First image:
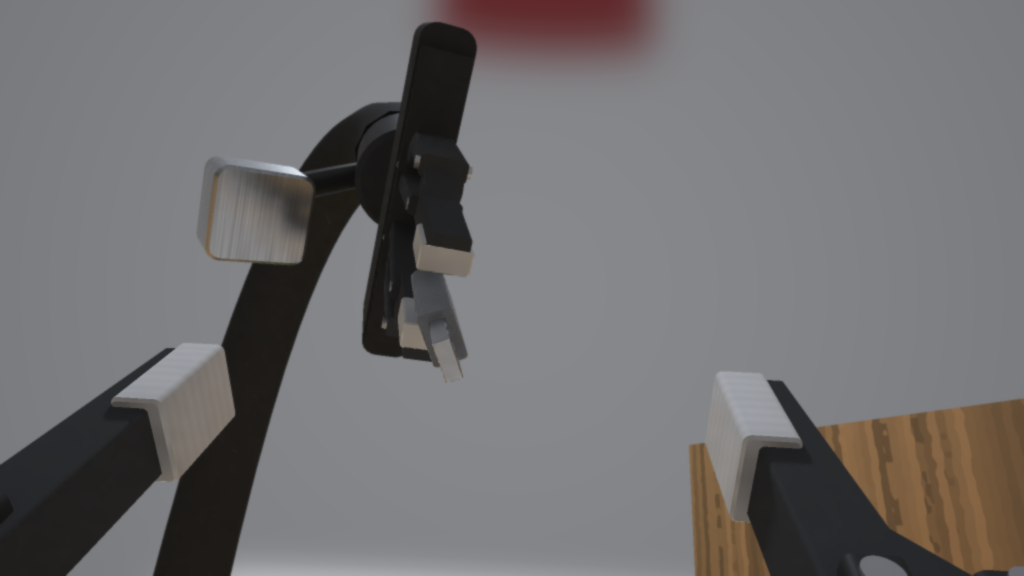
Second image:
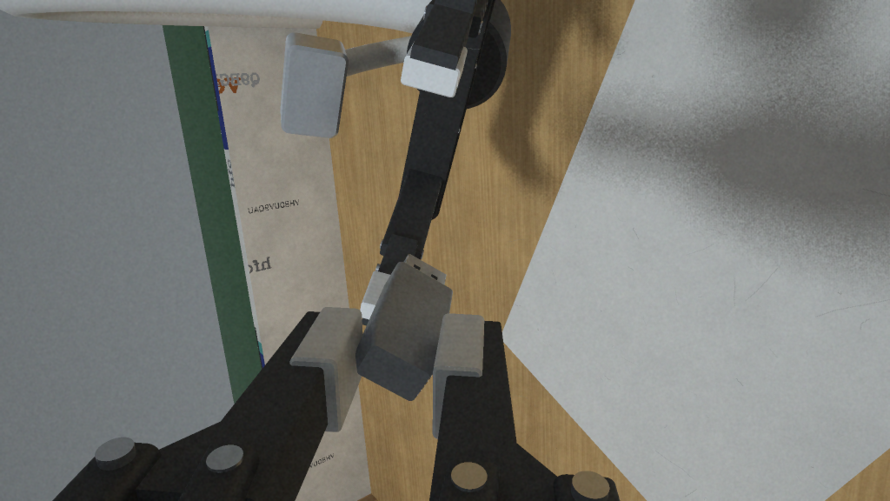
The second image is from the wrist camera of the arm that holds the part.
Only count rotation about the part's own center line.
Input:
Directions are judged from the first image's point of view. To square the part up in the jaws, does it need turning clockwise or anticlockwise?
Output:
Clockwise

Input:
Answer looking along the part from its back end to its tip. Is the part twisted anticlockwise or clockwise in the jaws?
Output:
Clockwise

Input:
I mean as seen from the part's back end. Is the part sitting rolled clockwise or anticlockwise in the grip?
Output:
Clockwise

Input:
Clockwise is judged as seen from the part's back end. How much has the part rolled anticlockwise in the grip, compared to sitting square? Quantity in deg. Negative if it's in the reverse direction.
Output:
-29

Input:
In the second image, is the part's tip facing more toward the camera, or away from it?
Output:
Away
